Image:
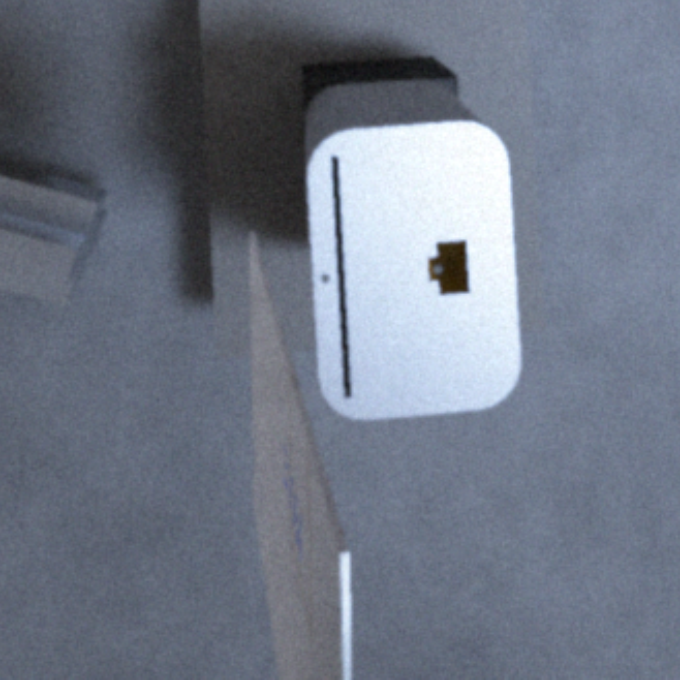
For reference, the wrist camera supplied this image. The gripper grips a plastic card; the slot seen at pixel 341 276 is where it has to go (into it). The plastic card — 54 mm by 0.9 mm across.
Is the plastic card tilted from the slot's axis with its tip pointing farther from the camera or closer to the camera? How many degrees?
farther, 2 deg
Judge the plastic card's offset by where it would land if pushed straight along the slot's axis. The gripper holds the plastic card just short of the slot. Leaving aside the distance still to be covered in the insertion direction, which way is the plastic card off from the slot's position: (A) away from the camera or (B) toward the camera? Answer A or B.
A
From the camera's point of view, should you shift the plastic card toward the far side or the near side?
The near side
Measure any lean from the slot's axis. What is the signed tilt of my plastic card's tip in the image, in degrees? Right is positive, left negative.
-10°
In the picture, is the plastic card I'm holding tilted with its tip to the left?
Yes
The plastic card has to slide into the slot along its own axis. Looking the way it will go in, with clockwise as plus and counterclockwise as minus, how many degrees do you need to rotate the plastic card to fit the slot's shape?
-2°
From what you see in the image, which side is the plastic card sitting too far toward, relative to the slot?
The left
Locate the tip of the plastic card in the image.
[253, 363]
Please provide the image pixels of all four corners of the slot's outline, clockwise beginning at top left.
[331, 159], [338, 158], [351, 394], [344, 395]
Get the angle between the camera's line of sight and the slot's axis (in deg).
24 deg
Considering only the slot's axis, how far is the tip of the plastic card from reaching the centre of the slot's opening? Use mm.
15 mm
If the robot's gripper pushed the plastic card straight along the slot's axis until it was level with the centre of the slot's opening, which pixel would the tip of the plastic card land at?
[258, 327]
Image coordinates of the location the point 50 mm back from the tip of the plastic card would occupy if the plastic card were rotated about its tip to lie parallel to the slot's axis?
[228, 570]
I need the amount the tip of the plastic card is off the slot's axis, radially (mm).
22 mm
